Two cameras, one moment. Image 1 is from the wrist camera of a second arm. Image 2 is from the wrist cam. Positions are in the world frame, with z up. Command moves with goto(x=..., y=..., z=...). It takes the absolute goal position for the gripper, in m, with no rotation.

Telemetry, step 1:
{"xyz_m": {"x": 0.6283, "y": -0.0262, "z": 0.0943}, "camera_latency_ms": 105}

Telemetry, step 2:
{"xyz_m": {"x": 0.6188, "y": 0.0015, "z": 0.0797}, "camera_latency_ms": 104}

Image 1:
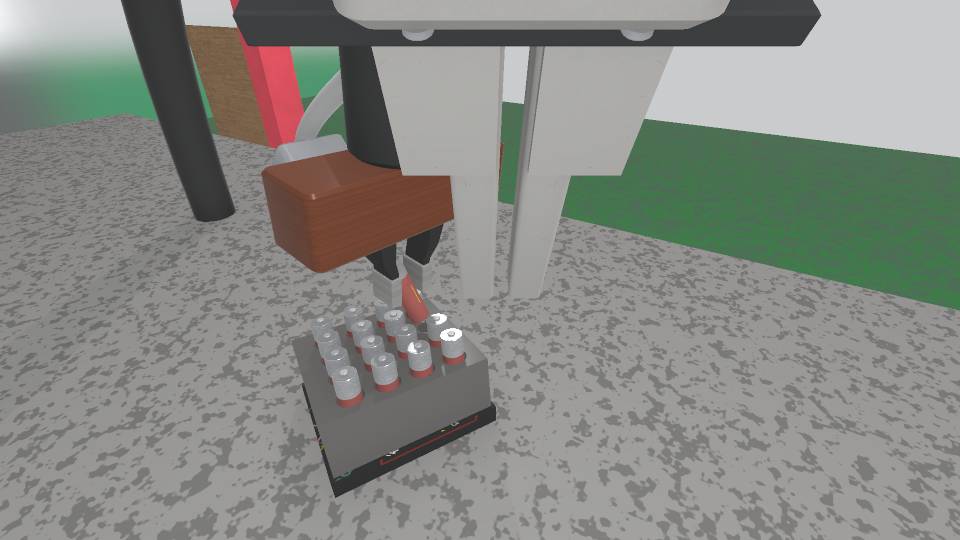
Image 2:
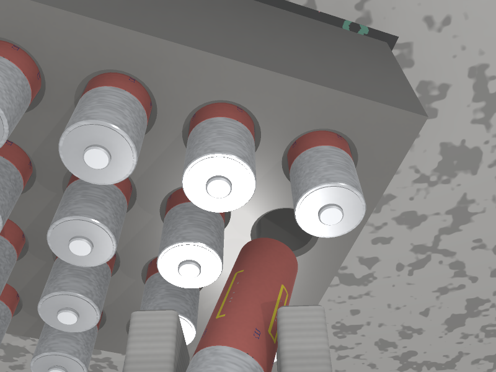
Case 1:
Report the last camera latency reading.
104 ms
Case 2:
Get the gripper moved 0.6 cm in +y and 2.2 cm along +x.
goto(x=0.6408, y=0.0075, z=0.0797)
